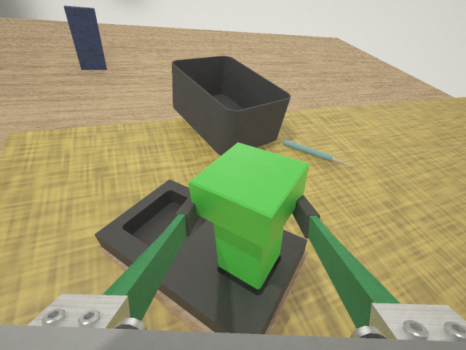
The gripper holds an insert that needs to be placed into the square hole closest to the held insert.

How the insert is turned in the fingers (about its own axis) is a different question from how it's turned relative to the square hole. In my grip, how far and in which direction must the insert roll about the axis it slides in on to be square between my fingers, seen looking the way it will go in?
31° counterclockwise
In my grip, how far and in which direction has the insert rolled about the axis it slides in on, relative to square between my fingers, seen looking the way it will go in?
31° clockwise
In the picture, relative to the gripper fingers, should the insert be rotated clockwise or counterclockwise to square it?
It should be rotated counterclockwise.
